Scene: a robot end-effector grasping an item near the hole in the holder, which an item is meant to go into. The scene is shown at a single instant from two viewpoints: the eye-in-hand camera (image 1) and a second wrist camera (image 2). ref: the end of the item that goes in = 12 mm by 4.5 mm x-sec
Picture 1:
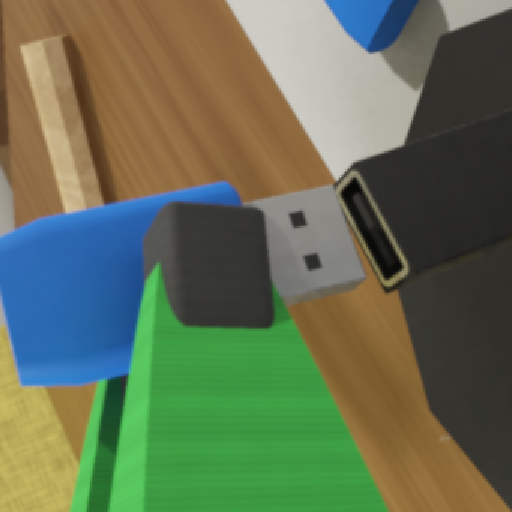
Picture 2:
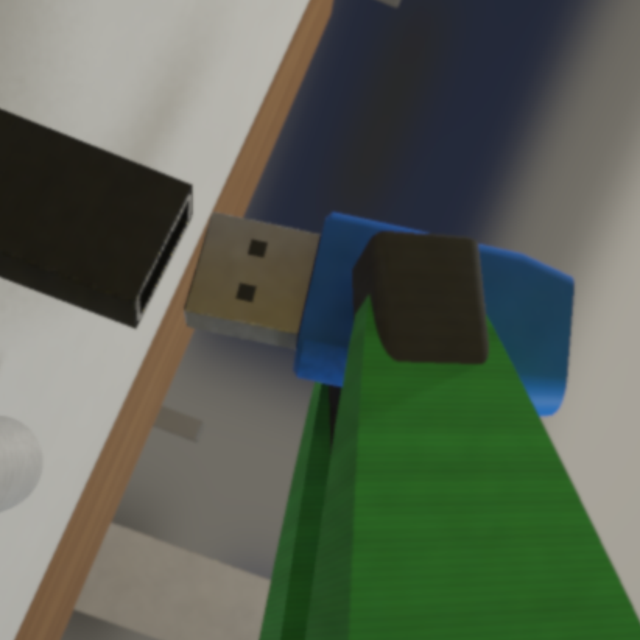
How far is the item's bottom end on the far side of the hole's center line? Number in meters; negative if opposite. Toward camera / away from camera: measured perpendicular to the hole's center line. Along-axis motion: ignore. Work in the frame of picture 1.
0.0001
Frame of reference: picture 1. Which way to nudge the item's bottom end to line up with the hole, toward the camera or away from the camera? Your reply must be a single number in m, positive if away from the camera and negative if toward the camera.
-0.0001
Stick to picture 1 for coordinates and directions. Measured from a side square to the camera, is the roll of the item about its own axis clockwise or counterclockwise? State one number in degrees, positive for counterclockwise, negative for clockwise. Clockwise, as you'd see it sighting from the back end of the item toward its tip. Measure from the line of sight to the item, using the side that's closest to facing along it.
16
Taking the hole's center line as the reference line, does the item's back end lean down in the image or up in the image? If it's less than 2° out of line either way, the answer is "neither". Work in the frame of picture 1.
Up
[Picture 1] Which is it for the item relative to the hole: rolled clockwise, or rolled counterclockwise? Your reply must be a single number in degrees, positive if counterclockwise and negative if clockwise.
0
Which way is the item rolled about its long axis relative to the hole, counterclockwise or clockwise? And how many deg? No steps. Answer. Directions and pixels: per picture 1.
0°
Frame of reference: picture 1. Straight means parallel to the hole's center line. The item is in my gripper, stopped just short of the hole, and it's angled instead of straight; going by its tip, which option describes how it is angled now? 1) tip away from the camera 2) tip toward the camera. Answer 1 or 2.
2
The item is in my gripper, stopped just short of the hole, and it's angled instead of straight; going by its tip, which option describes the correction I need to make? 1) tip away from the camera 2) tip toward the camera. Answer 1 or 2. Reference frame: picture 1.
1
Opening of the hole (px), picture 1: (371, 228)
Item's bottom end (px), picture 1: (344, 237)
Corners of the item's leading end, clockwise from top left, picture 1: (334, 183), (368, 278), (354, 290), (321, 199)
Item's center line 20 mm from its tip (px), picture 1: (181, 273)
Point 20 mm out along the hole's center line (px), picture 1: (224, 283)
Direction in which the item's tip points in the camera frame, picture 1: [0.95, -0.22, 0.22]
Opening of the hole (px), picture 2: (164, 256)
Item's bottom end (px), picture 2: (198, 268)
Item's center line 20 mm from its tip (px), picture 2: (383, 307)
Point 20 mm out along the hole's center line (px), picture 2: (341, 325)
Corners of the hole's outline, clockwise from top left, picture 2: (188, 198), (188, 220), (140, 316), (138, 297)
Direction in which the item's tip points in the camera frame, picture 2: [-0.98, -0.21, -0.06]
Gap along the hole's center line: 0.0038 m
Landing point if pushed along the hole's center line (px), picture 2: (165, 255)
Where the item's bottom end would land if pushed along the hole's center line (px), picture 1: (370, 227)
